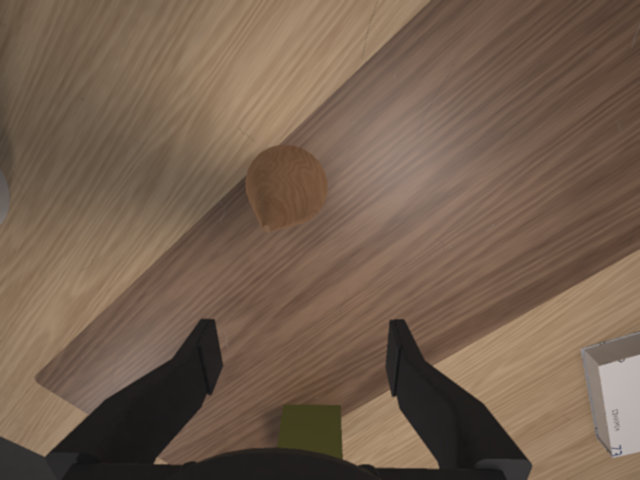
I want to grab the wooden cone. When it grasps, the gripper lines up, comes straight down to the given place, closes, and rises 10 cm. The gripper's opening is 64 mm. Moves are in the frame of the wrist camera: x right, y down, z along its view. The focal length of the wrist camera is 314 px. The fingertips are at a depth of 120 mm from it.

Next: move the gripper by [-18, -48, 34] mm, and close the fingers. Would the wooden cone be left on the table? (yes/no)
no

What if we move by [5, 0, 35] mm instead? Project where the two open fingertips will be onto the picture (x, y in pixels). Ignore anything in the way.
[251, 319] and [381, 320]

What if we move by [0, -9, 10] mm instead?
[226, 312] and [380, 312]
